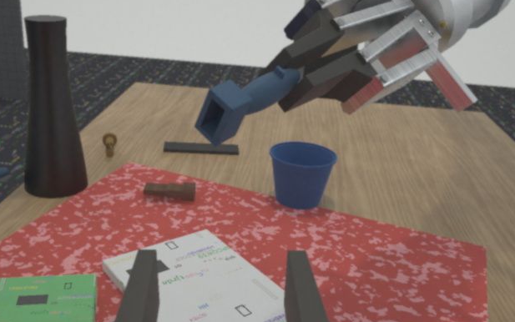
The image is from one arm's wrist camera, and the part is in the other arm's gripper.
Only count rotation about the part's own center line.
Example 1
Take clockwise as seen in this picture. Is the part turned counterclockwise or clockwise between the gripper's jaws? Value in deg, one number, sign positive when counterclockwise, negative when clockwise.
15
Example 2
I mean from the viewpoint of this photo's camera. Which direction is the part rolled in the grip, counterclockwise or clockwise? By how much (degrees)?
counterclockwise, 15 degrees
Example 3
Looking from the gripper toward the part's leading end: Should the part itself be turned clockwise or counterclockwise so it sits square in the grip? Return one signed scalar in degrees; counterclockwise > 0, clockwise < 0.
15
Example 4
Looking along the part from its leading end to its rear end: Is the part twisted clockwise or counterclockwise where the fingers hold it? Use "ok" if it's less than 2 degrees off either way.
counterclockwise
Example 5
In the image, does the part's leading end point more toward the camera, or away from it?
toward
